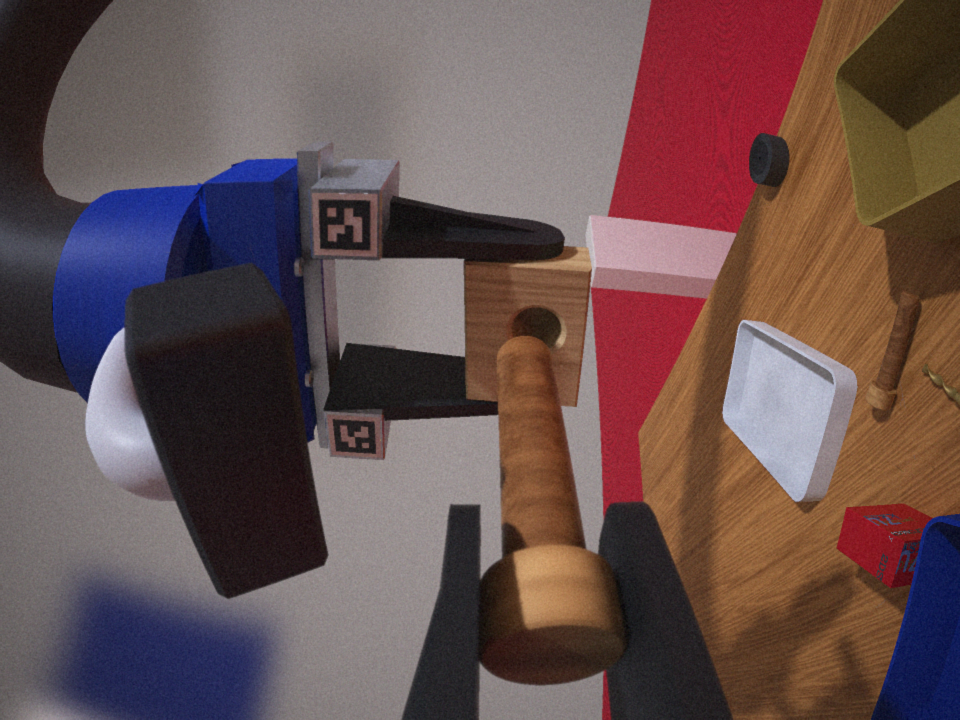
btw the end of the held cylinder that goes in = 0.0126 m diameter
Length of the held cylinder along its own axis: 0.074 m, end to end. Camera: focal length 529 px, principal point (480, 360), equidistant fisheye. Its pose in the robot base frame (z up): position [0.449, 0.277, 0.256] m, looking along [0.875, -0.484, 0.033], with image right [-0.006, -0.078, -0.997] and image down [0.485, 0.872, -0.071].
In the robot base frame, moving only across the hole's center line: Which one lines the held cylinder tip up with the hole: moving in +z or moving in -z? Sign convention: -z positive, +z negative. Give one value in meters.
+0.0025
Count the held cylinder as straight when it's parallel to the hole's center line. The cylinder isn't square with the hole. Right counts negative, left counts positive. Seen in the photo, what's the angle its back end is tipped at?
-7°
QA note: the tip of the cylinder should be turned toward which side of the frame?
Right
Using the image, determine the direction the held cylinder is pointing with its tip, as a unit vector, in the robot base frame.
[0.49, -0.87, 0.05]
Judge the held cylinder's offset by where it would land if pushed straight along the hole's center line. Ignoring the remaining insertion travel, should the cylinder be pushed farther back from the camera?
Yes.
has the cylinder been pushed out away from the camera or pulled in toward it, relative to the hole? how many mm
pulled in toward the camera, 2.2 mm
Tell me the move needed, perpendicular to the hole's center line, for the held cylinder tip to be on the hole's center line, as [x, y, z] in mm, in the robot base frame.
[1.8, 1.2, -2.5]
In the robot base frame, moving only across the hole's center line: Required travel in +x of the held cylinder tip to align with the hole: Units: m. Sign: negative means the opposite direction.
+0.0018
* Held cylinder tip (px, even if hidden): (523, 357)
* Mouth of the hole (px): (536, 332)
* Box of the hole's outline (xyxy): [511, 309, 561, 353]
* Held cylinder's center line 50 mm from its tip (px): (541, 523)
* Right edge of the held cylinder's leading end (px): (546, 358)
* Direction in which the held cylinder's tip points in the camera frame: [0.01, -0.52, 0.85]
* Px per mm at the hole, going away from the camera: 3.4
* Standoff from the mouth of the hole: 0.0169 m
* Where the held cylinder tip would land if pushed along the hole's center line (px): (527, 323)
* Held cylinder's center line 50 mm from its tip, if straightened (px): (505, 522)
